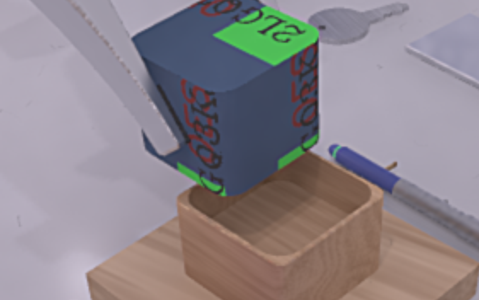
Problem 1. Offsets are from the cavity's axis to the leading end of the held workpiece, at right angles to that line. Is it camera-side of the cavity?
No.
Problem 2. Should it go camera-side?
Yes.
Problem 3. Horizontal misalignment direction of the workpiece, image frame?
left
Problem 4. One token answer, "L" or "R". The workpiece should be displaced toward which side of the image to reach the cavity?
R
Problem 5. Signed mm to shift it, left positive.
-13.3 mm
